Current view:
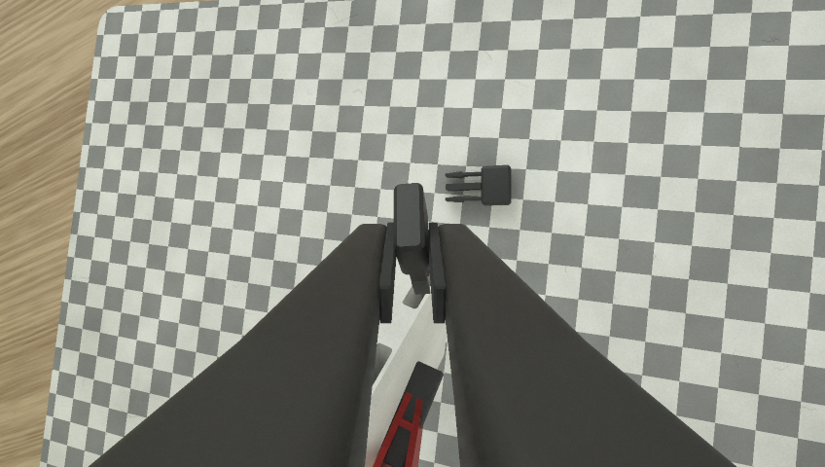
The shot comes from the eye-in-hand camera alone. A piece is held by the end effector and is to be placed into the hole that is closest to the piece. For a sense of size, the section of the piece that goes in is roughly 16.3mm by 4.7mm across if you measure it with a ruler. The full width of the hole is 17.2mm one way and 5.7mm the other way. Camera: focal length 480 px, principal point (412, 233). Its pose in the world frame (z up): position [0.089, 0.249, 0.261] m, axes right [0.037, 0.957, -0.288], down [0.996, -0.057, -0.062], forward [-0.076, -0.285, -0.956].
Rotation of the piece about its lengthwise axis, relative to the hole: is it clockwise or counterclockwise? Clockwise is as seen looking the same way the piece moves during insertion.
counterclockwise
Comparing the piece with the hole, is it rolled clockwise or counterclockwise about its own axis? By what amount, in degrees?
26° counterclockwise
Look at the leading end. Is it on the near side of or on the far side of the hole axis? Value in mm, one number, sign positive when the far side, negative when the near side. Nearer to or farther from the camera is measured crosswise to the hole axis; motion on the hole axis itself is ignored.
-6
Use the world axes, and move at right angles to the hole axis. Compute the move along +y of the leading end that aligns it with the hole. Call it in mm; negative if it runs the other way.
-1
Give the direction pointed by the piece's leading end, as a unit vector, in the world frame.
[0.44, -0.16, -0.89]
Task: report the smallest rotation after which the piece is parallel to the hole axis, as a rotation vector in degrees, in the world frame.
[-6, -13, -1]
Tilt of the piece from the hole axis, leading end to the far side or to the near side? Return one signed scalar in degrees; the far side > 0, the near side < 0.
13
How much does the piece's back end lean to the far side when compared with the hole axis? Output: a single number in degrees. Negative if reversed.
-13
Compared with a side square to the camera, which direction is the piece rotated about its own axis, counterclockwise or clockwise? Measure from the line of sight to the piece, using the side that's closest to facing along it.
clockwise
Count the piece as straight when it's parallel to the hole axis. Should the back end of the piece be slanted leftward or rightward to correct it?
It should be slanted rightward.
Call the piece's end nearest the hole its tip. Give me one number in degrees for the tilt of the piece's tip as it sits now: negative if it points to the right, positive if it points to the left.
-7°
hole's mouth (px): (419, 287)
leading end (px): (422, 272)
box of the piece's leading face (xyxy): [414, 251, 430, 294]
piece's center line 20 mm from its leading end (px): (414, 241)
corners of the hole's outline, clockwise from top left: (423, 267), (437, 272), (416, 309), (401, 303)
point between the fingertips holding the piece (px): (412, 236)
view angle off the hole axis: 36°
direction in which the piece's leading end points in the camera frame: [0.12, 0.50, 0.86]
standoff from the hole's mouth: 17 mm
